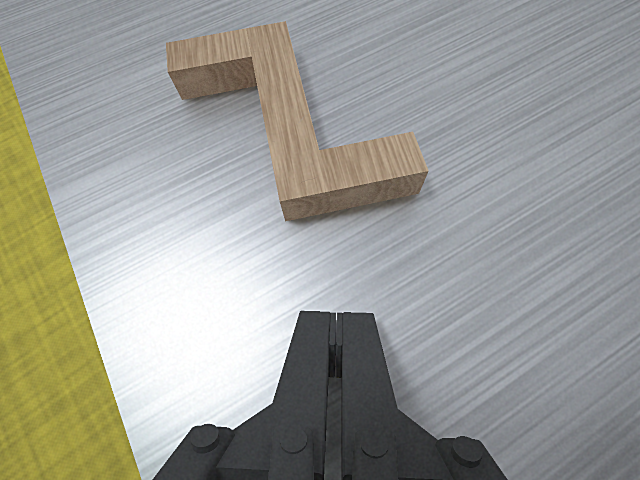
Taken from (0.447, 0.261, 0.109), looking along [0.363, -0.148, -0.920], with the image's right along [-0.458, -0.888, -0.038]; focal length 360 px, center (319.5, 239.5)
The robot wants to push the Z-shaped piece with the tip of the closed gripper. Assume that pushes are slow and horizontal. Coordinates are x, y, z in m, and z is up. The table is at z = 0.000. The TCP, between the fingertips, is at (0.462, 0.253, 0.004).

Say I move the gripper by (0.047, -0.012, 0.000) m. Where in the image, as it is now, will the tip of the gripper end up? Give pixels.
(300, 185)

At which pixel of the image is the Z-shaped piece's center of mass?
(285, 114)

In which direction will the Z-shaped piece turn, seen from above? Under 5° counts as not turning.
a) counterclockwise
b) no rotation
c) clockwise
b
